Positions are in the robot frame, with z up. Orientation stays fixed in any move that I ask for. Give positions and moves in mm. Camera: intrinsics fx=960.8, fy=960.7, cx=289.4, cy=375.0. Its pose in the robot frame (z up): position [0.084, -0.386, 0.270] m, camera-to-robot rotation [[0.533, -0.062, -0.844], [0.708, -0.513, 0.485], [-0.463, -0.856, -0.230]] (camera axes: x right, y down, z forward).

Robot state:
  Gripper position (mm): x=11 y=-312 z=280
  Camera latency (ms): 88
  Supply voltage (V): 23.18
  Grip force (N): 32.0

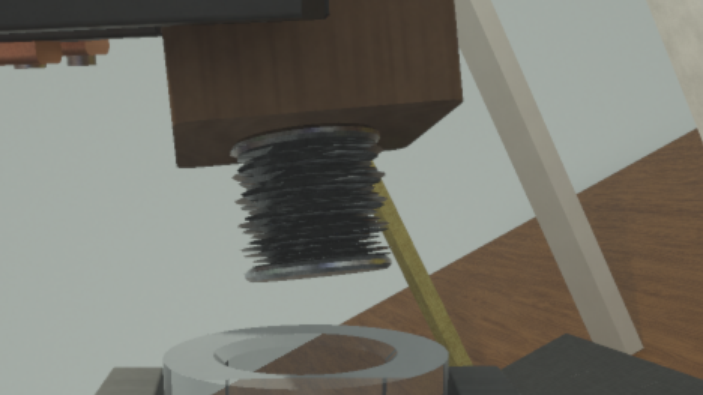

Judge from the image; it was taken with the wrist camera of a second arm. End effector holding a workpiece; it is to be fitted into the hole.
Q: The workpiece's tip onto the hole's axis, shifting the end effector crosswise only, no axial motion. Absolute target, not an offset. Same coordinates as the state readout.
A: x=11 y=-314 z=281
